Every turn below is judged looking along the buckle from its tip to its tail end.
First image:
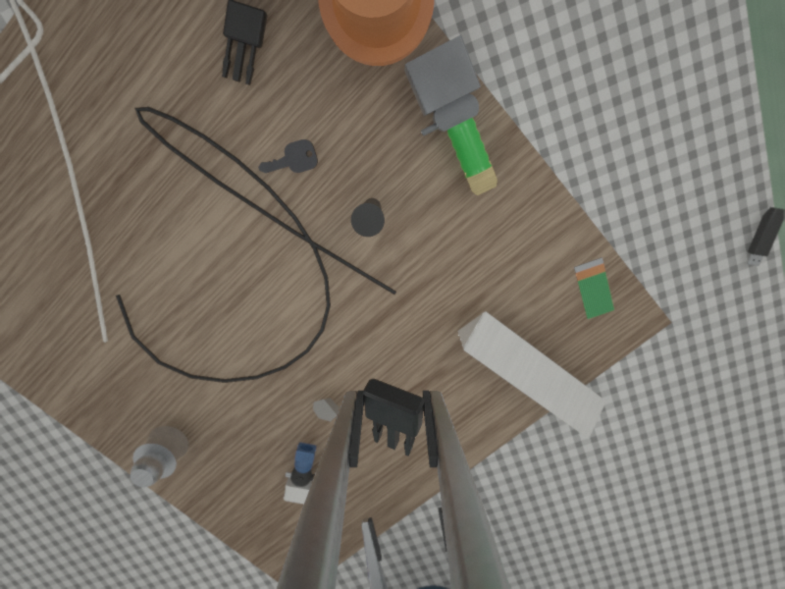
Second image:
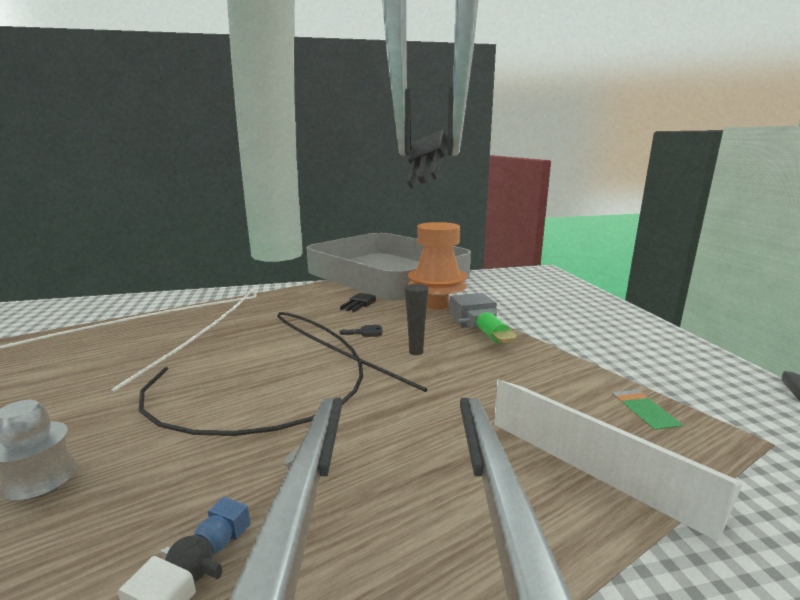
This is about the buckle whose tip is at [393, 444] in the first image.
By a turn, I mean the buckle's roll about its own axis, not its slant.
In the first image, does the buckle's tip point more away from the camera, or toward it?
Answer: away

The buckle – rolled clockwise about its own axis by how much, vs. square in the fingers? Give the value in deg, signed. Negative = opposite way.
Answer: -24

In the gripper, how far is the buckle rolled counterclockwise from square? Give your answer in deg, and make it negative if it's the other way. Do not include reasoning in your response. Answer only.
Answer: 24
